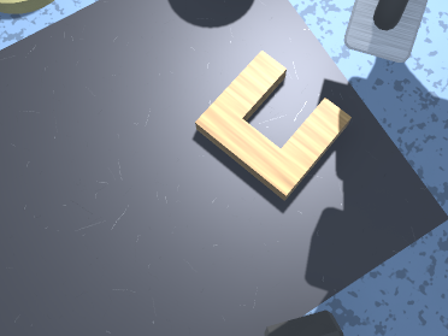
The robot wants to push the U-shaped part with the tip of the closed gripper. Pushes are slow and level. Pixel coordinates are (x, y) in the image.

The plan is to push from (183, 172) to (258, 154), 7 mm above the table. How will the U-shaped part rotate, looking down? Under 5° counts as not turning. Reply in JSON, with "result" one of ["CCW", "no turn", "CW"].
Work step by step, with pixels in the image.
In the image, it goes mostly right.
The center of mass is at (268, 128).
The push's line passes below the center of mass.
Pushing right, below the center of mass, turns it counterclockwise.
Answer: {"result": "CCW"}
